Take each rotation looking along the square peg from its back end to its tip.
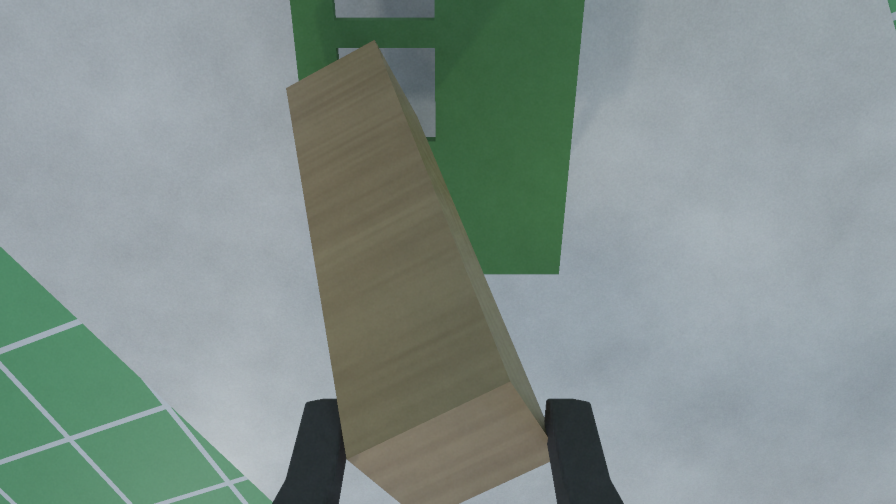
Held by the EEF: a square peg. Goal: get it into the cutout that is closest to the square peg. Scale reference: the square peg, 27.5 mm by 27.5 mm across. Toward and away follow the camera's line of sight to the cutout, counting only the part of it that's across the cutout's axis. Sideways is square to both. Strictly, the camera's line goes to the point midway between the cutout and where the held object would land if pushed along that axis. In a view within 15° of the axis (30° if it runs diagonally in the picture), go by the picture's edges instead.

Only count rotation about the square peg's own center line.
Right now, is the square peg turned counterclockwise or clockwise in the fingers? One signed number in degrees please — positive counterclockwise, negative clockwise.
23

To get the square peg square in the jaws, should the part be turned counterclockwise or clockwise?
Clockwise

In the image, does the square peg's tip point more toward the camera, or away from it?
Away
